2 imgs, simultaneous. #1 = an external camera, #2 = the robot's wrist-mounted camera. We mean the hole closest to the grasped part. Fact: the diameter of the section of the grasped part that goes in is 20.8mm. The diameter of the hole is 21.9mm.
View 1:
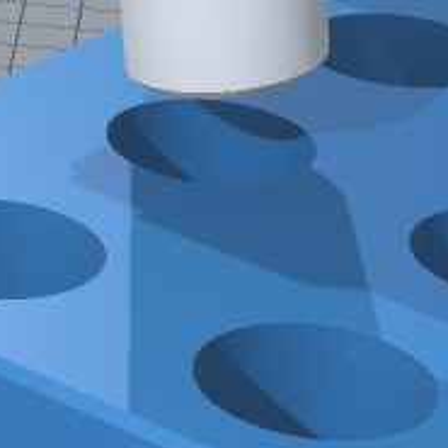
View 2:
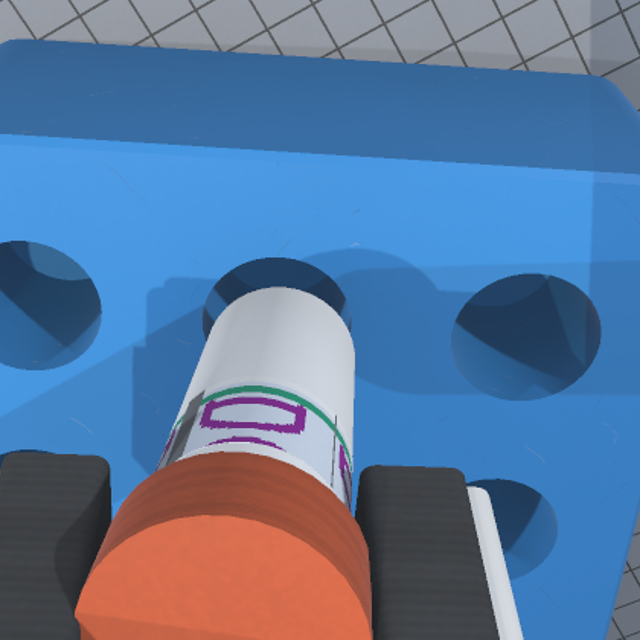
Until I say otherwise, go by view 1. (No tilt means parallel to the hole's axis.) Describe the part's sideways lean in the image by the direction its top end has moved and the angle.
Left, 11°
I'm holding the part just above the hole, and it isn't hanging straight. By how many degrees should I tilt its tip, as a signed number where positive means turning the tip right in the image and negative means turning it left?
-11°
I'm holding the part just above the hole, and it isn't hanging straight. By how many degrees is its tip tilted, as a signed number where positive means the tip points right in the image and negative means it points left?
11°
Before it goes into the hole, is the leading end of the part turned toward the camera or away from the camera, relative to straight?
toward
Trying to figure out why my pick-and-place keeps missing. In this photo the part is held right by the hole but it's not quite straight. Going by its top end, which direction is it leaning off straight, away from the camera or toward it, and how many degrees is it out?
Away from the camera, 2°
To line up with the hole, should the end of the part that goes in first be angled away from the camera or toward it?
away
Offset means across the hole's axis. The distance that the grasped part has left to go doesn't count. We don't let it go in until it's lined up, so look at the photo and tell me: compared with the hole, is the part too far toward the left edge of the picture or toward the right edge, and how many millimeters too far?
Toward the right edge, 0.7 mm
